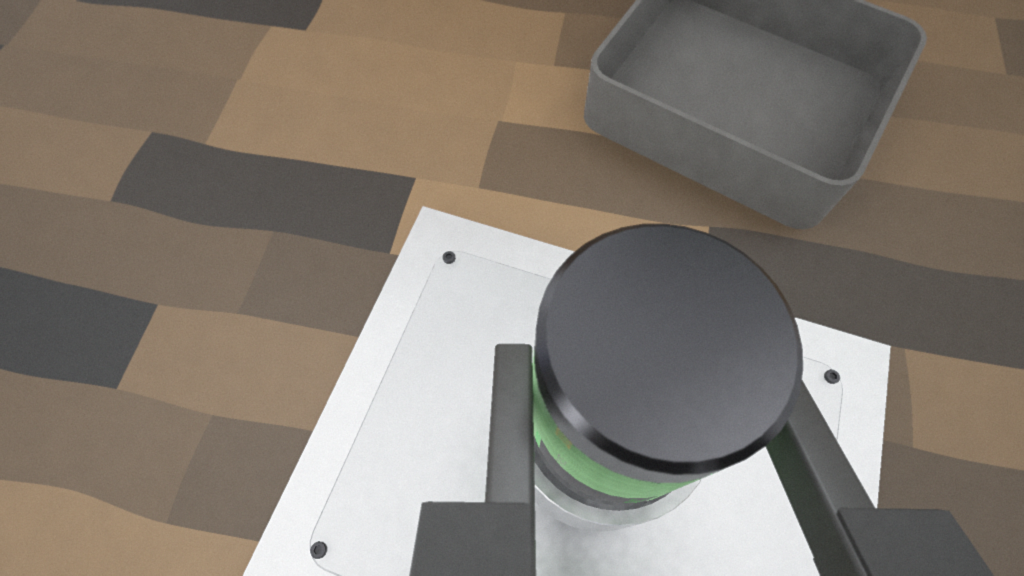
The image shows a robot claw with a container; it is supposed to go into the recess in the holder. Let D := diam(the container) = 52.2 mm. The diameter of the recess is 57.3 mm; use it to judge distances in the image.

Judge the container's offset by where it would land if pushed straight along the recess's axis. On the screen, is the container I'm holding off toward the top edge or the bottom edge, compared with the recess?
bottom
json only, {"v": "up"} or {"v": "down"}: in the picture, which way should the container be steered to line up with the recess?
{"v": "up"}
